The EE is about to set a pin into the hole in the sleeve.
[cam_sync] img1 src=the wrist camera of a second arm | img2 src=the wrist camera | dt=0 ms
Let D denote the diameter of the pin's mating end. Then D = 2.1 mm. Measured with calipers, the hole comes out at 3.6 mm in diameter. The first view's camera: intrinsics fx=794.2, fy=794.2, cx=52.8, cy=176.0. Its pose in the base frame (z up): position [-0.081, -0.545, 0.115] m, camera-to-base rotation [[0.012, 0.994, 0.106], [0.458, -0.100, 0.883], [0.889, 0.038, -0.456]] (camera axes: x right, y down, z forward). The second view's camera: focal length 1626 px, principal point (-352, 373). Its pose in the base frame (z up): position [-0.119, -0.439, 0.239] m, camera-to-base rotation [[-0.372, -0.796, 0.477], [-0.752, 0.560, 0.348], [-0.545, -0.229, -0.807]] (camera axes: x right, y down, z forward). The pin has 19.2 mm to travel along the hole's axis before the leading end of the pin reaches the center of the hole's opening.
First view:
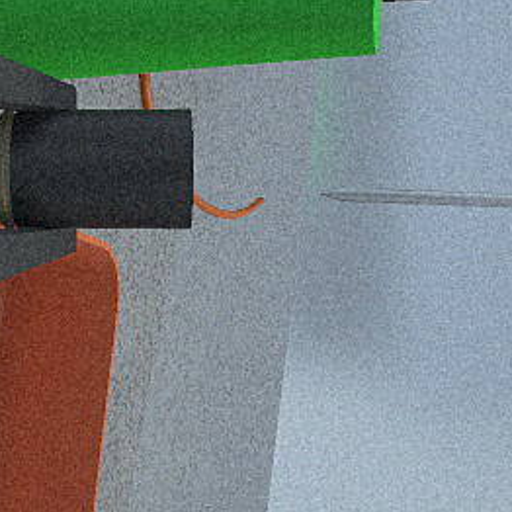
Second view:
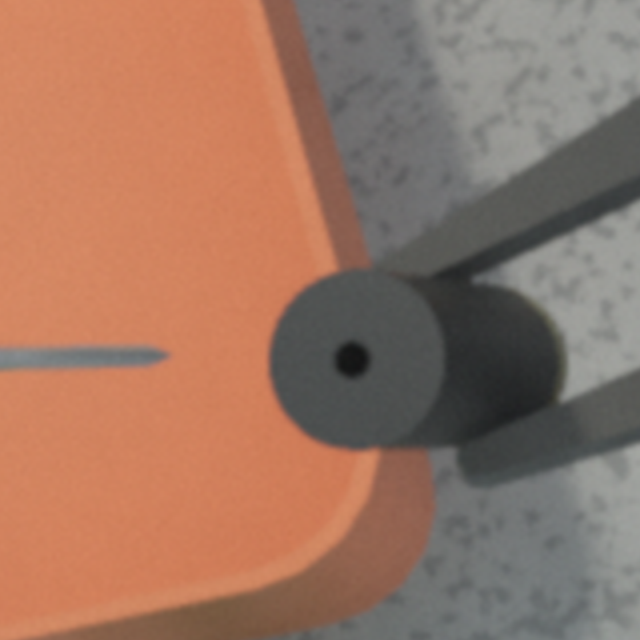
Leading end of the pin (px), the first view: (320, 193)
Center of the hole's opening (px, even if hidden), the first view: (190, 169)
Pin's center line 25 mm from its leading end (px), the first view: (489, 199)
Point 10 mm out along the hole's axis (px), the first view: (262, 168)
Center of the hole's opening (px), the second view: (352, 359)
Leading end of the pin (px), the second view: (171, 355)
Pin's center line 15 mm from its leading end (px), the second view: (50, 357)
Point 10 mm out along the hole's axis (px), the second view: (296, 357)
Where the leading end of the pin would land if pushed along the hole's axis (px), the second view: (284, 360)
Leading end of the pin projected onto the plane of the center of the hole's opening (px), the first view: (187, 193)
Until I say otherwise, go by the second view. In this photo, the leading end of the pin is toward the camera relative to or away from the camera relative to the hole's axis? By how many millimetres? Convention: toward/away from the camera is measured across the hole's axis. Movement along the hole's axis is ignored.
Away, 6.8 mm
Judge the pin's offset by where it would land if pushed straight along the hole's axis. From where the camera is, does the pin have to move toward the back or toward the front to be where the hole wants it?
front
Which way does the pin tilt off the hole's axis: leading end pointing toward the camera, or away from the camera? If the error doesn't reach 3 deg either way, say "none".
Toward
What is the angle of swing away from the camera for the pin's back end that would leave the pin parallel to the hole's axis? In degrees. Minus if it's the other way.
-8
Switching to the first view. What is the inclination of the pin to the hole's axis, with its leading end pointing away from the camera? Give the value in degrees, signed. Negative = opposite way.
-8
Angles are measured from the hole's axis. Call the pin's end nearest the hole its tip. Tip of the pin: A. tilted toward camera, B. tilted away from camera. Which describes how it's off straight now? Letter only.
A
